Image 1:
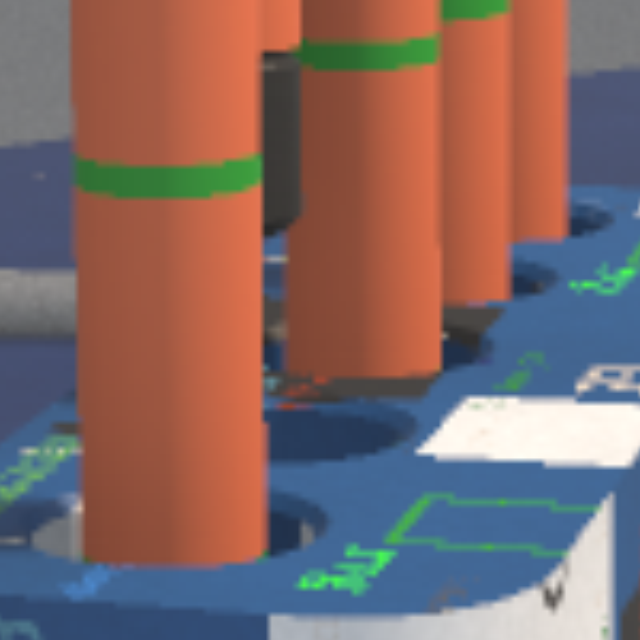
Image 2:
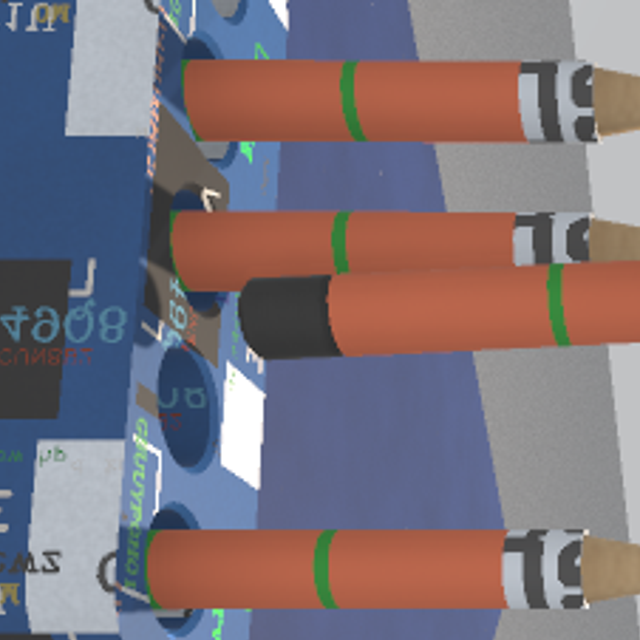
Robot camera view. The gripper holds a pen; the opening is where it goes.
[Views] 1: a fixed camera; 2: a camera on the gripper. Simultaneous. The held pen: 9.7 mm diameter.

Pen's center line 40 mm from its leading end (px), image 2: [581, 304]
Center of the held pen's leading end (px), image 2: [251, 320]
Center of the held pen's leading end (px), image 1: [221, 230]
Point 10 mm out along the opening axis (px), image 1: [274, 256]
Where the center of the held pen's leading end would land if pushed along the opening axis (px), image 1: [224, 385]
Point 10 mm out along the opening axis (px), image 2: [270, 407]

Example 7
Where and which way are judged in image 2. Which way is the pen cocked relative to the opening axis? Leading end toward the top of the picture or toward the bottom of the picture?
Down
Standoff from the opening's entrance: 9 mm
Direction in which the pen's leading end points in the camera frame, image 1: [0.02, 0.99, 0.13]
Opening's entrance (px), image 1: [276, 427]

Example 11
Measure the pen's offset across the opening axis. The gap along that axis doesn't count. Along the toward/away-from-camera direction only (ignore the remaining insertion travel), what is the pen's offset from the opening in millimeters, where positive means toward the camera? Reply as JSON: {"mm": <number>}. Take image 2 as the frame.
{"mm": 2}
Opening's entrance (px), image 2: [189, 407]

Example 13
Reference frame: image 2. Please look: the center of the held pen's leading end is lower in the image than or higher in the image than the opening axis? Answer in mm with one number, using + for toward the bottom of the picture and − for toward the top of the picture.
-10

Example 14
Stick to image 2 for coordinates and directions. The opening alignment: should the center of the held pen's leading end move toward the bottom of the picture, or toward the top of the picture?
Down
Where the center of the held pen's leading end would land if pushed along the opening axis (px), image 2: [173, 319]

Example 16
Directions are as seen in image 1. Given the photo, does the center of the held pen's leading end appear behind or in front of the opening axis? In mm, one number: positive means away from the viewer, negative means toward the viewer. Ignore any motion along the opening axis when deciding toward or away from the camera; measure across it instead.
10

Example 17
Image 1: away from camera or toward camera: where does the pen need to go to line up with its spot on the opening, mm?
toward camera, 10 mm

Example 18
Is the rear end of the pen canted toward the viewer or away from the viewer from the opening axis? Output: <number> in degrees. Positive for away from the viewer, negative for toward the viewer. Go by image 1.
2.7

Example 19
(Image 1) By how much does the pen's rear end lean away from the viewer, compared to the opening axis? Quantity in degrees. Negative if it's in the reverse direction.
2.7
